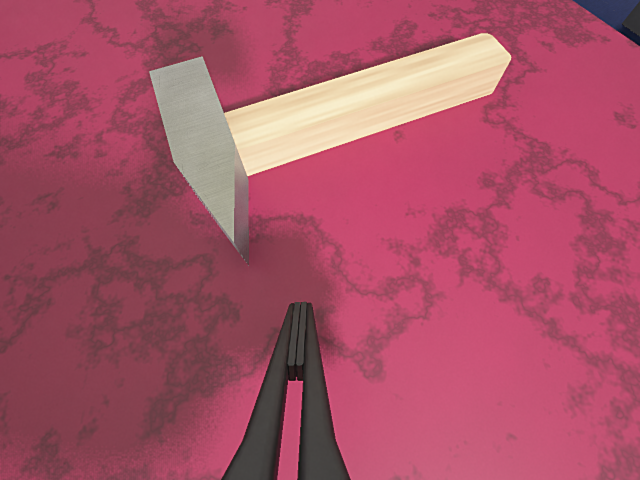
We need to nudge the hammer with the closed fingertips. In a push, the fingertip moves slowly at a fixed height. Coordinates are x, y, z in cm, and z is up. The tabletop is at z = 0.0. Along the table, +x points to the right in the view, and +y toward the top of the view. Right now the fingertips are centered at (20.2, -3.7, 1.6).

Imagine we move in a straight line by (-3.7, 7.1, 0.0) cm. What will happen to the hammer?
It slides, and turns clockwise by about 15° (seen from above).

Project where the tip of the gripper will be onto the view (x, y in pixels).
(228, 166)

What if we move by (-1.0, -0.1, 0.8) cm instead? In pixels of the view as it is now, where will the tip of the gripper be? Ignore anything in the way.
(273, 308)

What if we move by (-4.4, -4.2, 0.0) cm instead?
(174, 425)

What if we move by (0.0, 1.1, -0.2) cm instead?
(302, 284)

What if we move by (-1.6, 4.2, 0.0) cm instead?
(269, 217)
